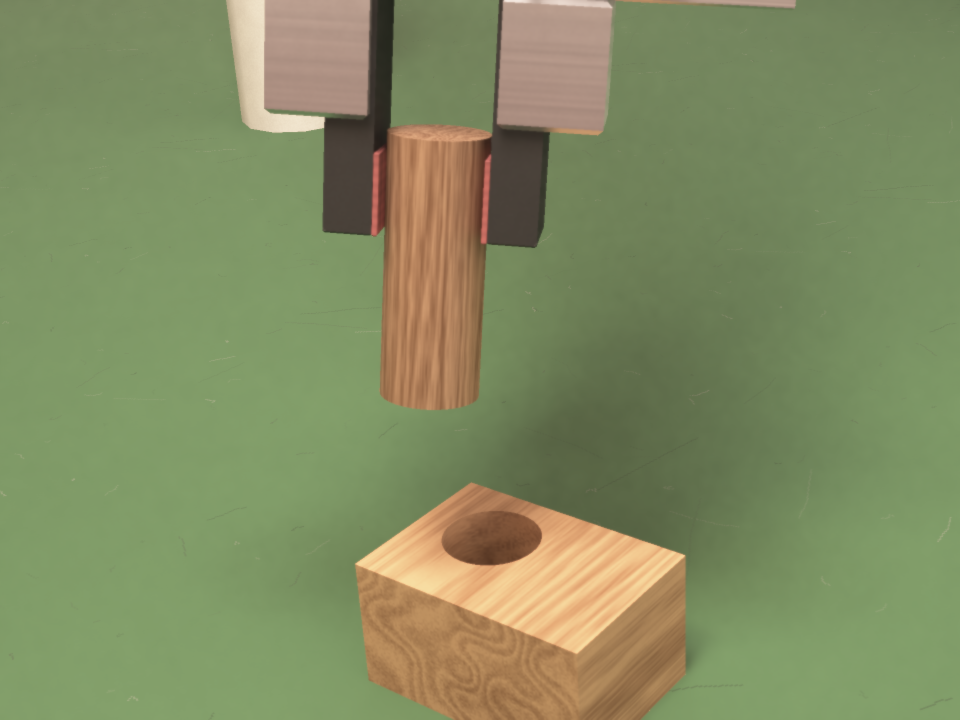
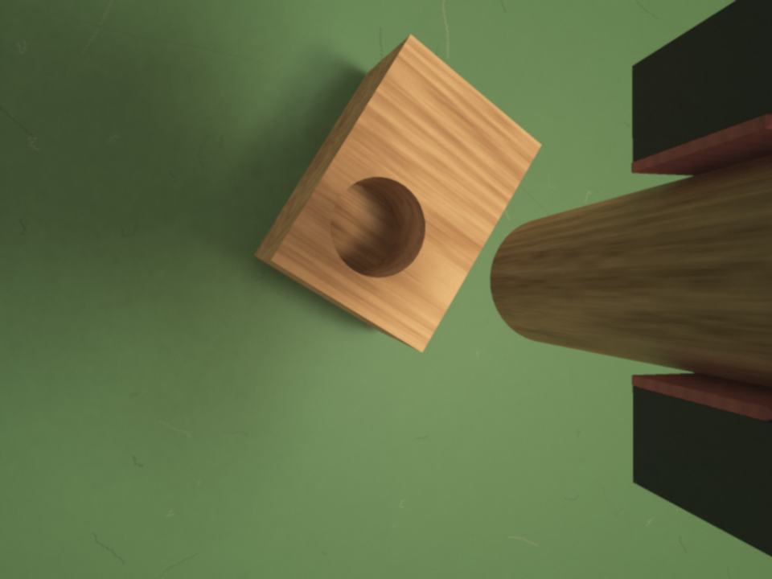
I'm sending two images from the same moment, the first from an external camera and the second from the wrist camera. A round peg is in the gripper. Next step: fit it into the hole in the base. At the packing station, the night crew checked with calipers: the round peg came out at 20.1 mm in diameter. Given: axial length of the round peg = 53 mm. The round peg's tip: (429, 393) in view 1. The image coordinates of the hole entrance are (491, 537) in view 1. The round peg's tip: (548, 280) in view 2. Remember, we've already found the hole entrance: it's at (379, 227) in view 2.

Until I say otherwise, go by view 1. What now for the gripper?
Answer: Tilt the round peg's tail end 7 degrees left and 8 degrees closer to the camera, pivoting on its tip. Move the round peg 10.9 mm right and 12.5 mm farther from the camera. Then slide it straight in.
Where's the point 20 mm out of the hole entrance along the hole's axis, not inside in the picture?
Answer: (486, 459)
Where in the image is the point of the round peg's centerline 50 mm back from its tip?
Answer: (439, 147)
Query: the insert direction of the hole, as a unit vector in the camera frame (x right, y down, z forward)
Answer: [0.06, 0.90, 0.43]
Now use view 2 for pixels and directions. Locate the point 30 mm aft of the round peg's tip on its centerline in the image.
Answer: (679, 275)
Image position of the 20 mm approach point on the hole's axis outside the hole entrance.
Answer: (413, 226)
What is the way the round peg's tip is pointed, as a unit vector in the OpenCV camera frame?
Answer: [-0.19, 0.00, 0.98]
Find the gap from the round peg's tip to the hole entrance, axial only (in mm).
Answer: 43.4 mm
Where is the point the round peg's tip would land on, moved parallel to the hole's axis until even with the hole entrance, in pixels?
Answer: (435, 266)
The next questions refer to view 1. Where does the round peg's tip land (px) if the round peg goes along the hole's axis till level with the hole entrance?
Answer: (444, 572)
